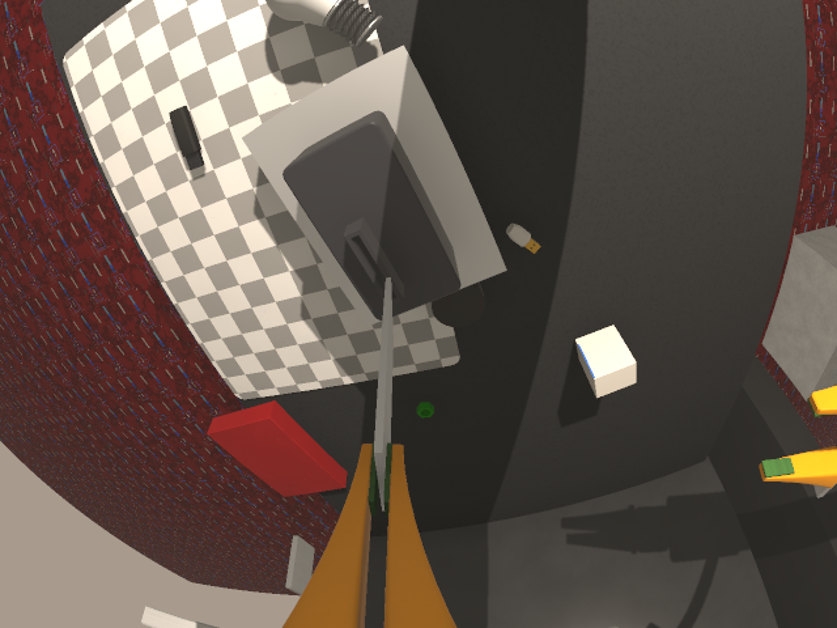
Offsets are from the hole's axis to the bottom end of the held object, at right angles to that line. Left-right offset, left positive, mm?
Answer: -9.7 mm
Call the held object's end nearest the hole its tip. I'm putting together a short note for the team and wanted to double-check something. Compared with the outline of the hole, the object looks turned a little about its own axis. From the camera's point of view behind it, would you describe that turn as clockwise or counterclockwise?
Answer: Clockwise
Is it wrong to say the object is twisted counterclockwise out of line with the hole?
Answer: Yes
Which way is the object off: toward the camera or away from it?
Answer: Away from the camera, 16.4 mm.
